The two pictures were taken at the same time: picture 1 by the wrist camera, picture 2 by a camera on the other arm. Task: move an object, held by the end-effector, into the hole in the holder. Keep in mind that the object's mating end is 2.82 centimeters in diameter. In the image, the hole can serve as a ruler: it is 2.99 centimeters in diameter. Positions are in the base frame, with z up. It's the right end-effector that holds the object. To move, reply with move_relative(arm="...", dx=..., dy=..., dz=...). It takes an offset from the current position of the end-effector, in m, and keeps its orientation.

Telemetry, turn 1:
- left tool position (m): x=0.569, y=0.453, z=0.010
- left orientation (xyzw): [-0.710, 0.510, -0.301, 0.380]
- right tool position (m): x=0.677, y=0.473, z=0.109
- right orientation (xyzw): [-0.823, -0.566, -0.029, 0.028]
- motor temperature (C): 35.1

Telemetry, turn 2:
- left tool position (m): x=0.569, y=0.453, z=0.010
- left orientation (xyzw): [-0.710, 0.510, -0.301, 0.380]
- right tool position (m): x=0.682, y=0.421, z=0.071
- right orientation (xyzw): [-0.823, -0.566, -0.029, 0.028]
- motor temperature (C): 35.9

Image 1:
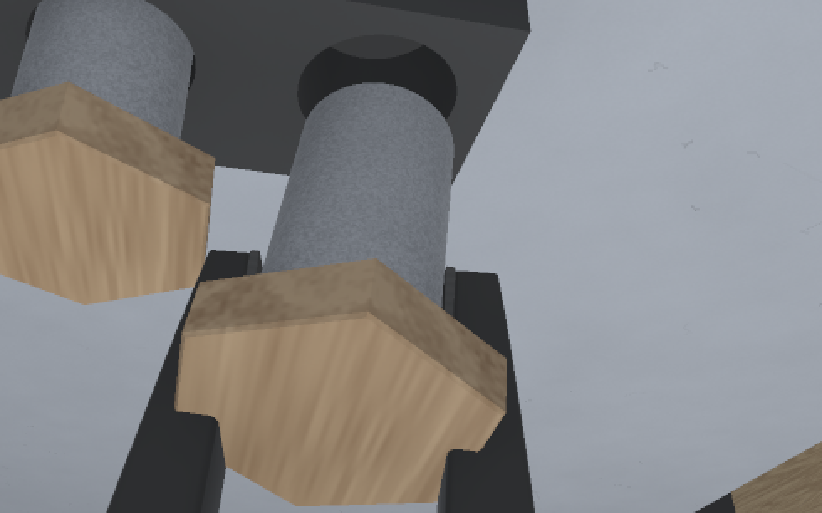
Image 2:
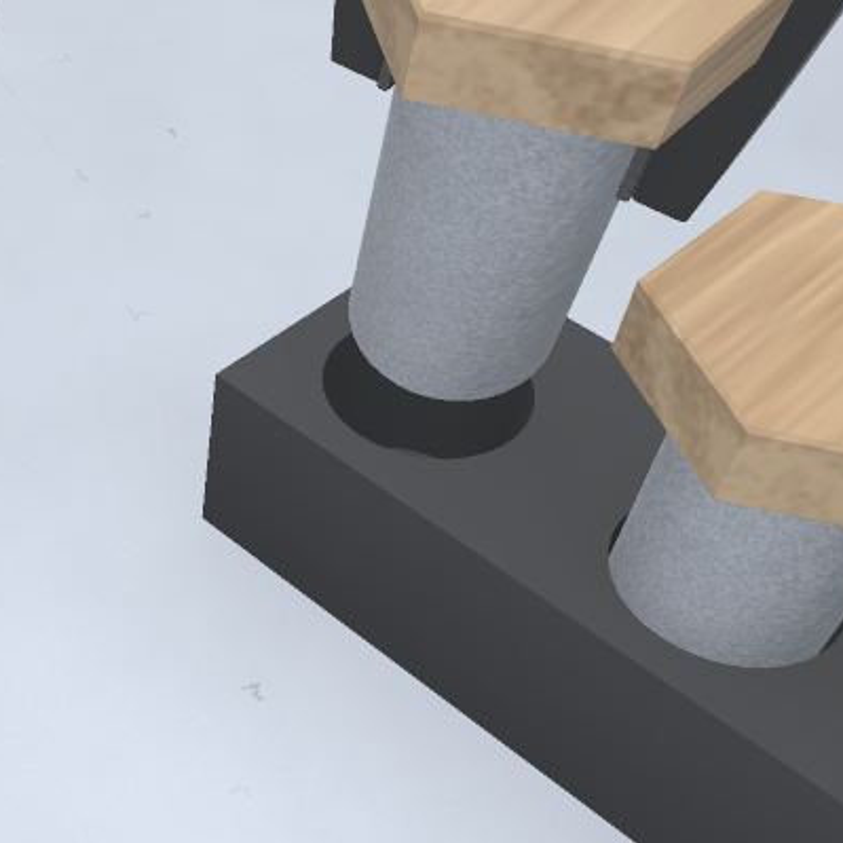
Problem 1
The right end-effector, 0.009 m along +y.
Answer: move_relative(arm="right", dx=0.000, dy=0.009, dz=0.000)
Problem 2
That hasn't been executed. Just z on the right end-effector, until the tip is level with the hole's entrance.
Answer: move_relative(arm="right", dx=0.000, dy=0.000, dz=-0.008)
